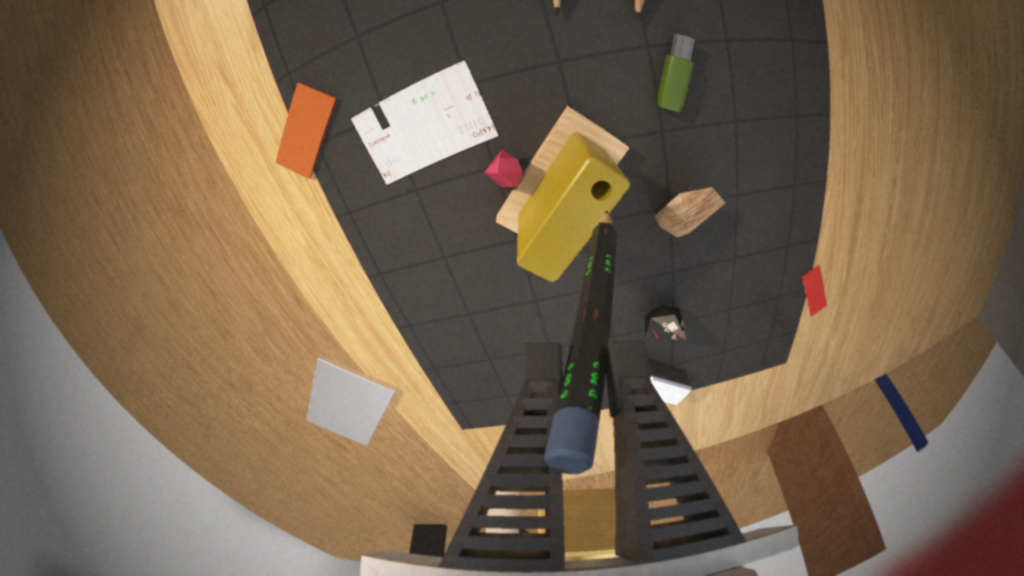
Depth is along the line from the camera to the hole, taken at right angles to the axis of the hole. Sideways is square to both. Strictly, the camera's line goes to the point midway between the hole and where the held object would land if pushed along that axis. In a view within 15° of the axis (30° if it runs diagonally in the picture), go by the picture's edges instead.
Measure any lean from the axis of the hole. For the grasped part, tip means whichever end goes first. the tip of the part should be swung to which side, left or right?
left
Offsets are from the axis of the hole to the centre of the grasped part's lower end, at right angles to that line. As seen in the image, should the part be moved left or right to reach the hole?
Right
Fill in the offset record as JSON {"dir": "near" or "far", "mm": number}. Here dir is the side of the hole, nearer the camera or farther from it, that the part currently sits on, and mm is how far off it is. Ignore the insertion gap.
{"dir": "far", "mm": 3}
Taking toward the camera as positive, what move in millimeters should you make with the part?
3 mm
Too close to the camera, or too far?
Too far.
